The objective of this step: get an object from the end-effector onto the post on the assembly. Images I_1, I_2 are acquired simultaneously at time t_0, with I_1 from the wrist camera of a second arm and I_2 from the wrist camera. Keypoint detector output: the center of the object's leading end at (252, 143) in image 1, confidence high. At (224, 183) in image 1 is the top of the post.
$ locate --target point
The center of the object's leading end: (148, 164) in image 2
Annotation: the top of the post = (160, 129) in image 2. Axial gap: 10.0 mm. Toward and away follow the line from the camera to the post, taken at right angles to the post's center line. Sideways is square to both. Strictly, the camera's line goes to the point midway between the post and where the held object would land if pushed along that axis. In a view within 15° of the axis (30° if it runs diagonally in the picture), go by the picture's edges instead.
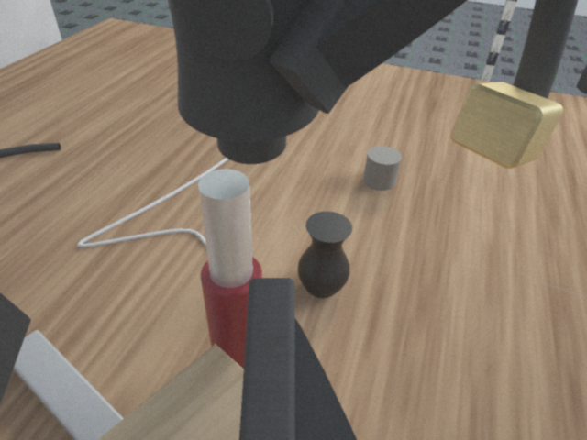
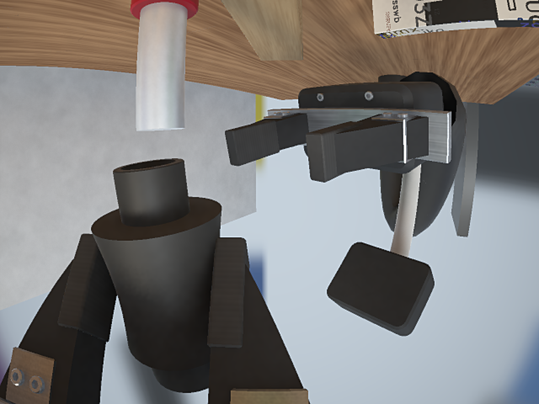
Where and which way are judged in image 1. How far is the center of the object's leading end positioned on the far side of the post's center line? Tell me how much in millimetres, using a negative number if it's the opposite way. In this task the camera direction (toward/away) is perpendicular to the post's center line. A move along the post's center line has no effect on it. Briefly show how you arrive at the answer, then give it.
Image 1: leading end at (252, 143), post at (224, 183)
Image 2: leading end at (148, 164), post at (160, 129)
Let g be the gap along the axis, d the offset away from image 1's camera, and s the offset to the right in image 1
s ≈ 9.1 mm
In image 1 it looks 11.4 mm out along the axis: 0.81 g + 0.59 d - 0.02 s = 11.4
In image 2 it looks -3.9 mm across the axis (right is positive): -0.97 d + 0.23 s = -3.9
Solving: g = 9.8 mm, d = 6.2 mm
Final answer: 6.2
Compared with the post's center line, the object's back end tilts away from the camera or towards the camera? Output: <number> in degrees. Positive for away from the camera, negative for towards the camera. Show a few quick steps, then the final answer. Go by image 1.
Leading end at (252, 143)
30 mm back along its center line: (247, 45)
If it were straight, that would be at (249, 41)
The difference has a component of 3.6 px towards the camera
At about 1.44 px/mm, that's 3.6 / 1.44 = 2.5 mm
Its back end leans asin(2.5 / 30) = 5° that way, so its leading end points away from the camera
Final answer: -5
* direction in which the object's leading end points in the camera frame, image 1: [-0.03, 0.68, 0.73]
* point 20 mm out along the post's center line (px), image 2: (163, 192)
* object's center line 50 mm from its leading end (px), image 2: (176, 313)
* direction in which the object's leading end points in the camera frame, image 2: [-0.06, -0.96, -0.28]
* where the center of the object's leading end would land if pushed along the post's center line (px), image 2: (147, 128)
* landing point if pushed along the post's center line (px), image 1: (252, 170)
